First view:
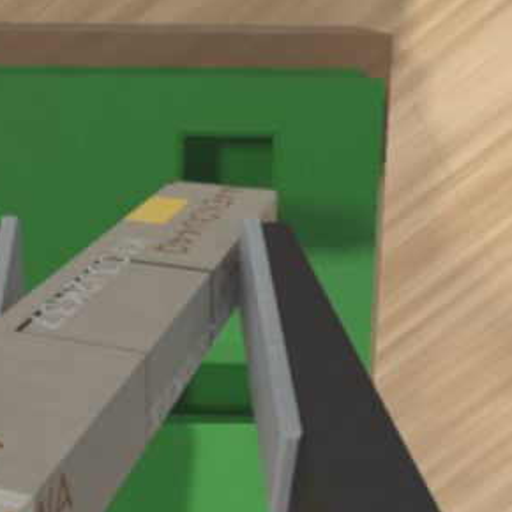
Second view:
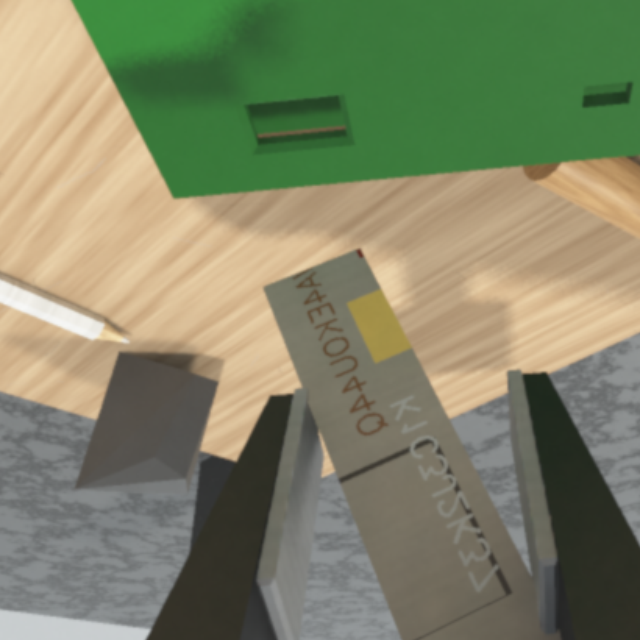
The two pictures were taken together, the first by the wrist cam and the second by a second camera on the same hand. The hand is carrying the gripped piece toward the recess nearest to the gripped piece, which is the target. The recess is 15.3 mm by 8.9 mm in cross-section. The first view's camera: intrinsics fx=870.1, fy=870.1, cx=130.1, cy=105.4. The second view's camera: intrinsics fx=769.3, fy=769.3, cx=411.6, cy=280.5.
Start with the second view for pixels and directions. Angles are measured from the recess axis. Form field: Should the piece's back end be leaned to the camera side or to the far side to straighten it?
The back end should be leaned 7° to the far side.
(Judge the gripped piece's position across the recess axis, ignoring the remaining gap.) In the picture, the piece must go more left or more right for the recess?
More left
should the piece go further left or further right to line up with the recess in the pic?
further left
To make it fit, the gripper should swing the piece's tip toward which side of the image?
Right
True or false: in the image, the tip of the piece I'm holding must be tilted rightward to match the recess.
True
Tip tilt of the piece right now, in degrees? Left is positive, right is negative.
+20°
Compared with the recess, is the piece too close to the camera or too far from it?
Too close
